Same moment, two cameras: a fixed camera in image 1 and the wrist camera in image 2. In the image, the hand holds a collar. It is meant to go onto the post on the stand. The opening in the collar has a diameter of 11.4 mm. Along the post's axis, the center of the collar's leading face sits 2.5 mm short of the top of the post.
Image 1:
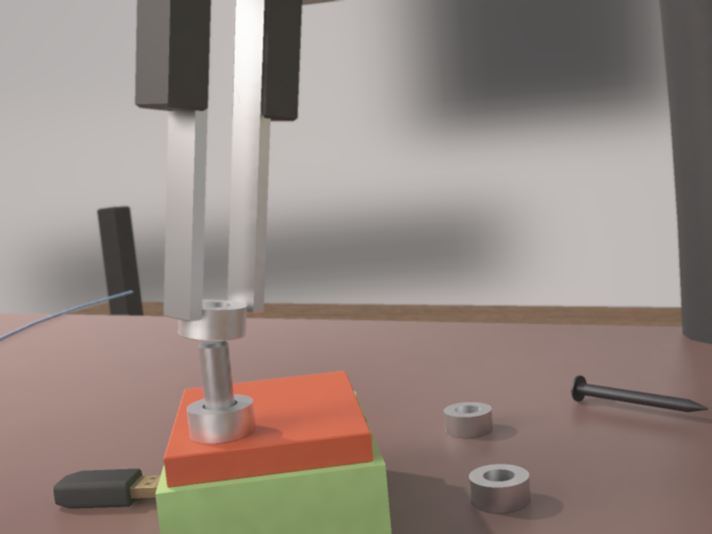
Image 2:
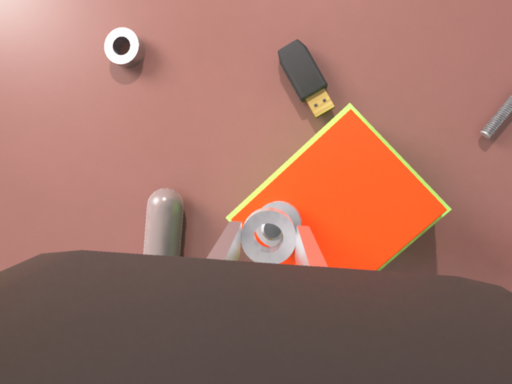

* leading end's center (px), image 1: (212,334)
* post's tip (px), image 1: (212,341)
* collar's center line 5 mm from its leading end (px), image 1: (212,318)
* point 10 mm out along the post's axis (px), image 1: (209,310)
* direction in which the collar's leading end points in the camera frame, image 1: [-0.05, 0.99, 0.10]
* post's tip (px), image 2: (272,229)
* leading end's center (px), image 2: (268,233)
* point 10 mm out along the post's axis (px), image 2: (269,231)
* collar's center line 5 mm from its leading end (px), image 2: (268,235)
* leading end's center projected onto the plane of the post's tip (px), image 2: (269,232)
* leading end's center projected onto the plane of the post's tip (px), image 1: (213,342)
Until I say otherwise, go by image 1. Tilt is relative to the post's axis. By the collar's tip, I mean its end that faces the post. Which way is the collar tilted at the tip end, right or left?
Left
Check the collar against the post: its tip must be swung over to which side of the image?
Right
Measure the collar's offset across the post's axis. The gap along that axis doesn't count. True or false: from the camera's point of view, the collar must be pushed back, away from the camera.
True
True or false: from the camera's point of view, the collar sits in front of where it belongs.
True
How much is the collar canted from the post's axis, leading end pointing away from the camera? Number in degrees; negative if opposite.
-1
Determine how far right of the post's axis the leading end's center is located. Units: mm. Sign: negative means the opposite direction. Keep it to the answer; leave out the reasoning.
0.1
